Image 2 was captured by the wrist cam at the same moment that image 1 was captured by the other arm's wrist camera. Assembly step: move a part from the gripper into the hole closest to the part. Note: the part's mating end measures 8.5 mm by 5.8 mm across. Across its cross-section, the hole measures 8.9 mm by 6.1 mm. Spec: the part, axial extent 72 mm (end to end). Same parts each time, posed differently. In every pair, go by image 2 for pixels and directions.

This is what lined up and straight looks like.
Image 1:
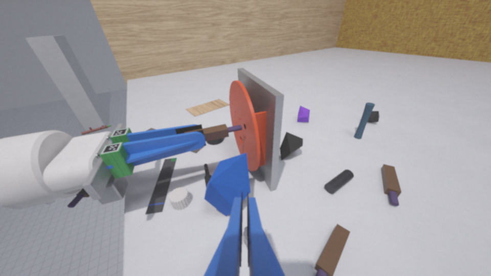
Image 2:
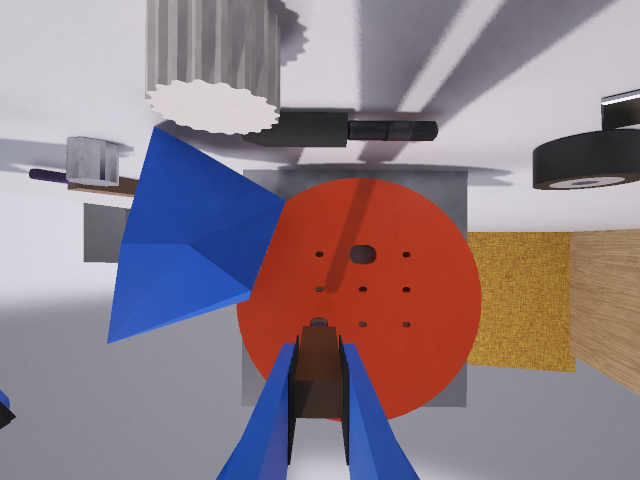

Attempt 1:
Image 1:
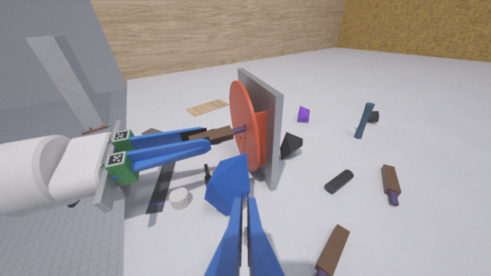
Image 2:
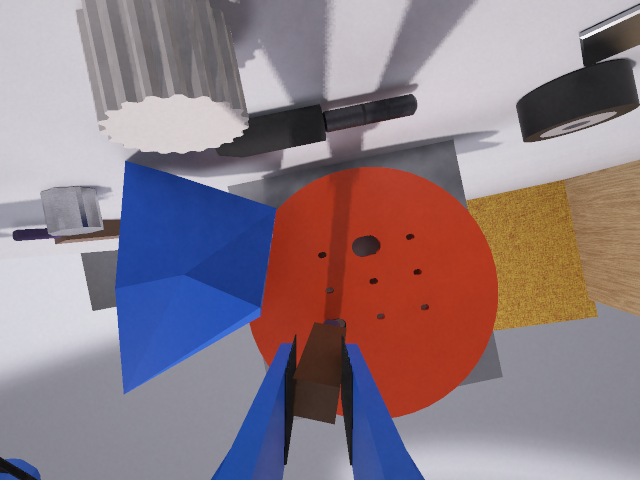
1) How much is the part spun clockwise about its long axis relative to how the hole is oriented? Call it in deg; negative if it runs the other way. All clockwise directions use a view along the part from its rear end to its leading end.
20

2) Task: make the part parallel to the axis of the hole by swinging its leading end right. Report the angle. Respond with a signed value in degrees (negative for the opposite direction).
-6

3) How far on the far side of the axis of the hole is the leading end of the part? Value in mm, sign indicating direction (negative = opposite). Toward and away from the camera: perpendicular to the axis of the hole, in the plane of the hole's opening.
-1

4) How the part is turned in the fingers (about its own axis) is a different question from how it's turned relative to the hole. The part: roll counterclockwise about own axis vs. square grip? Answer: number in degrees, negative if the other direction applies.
-8
